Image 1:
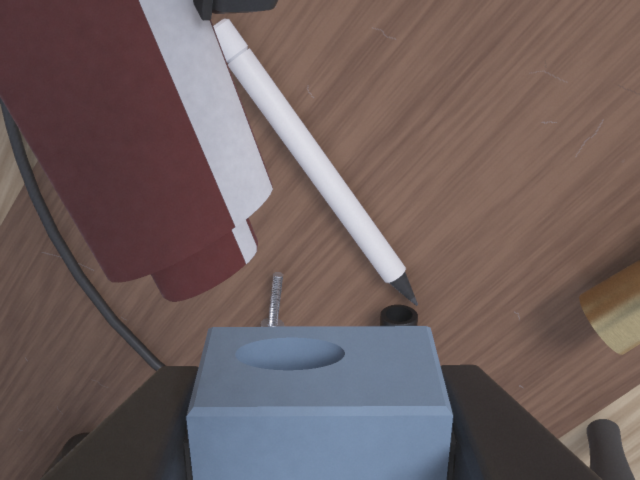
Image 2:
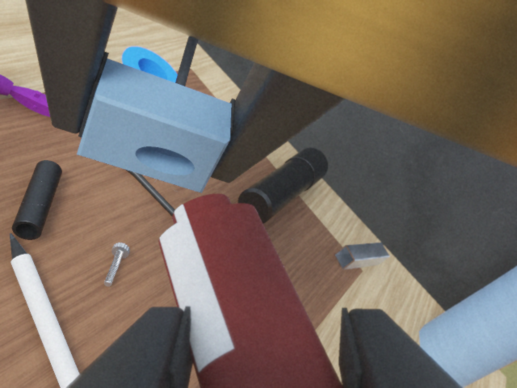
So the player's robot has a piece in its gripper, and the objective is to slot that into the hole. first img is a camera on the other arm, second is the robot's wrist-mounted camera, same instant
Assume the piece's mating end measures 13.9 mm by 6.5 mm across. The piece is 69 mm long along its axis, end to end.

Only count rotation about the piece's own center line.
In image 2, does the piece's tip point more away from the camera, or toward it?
away
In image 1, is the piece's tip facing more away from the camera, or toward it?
away
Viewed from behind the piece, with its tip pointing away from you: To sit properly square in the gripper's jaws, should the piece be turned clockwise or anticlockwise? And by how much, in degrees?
9° clockwise
